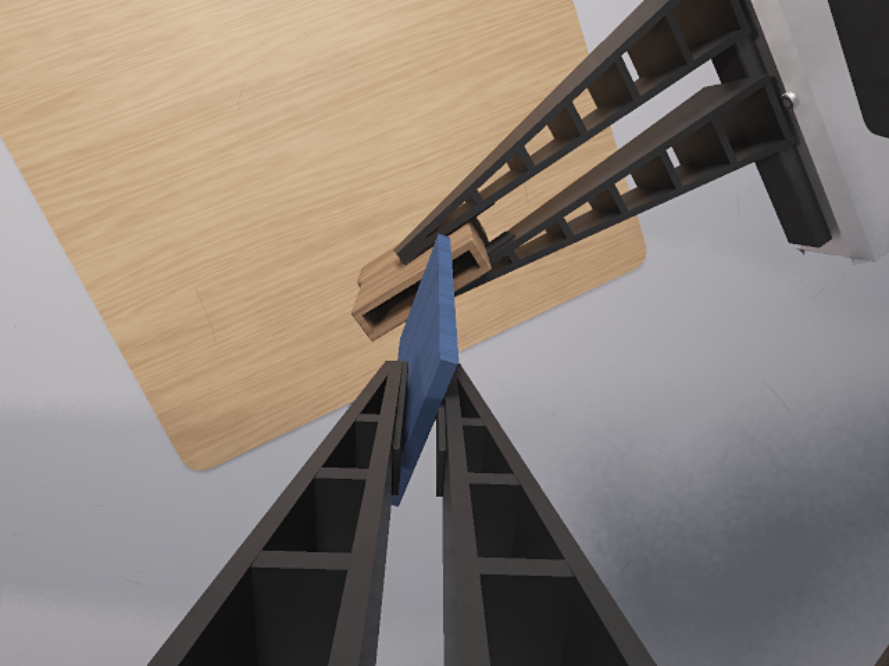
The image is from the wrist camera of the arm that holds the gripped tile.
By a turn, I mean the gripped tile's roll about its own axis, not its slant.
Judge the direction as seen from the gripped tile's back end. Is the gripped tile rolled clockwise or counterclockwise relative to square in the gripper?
Clockwise

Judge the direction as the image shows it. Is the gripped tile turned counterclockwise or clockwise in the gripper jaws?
Clockwise
